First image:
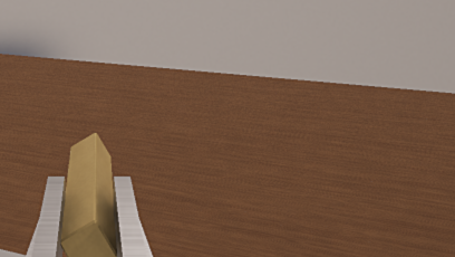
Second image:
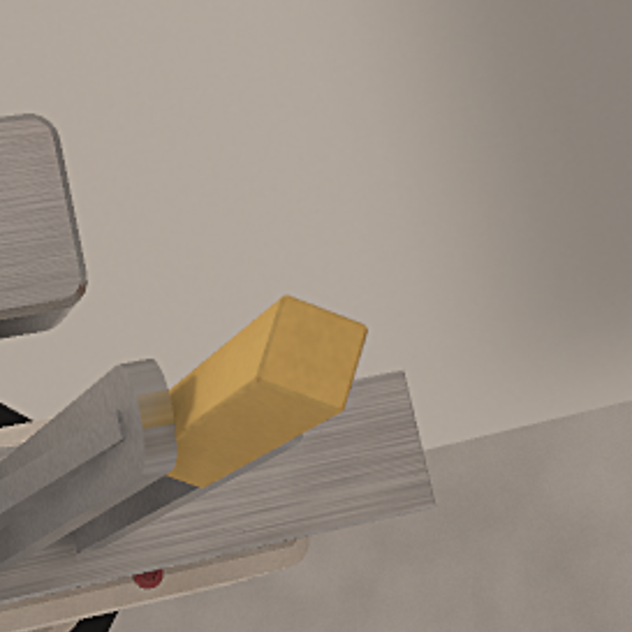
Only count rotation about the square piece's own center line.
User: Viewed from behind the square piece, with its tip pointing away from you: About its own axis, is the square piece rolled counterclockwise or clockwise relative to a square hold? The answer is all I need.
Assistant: Counterclockwise
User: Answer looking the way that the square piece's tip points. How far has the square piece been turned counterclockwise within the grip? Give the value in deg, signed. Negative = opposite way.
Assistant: 31
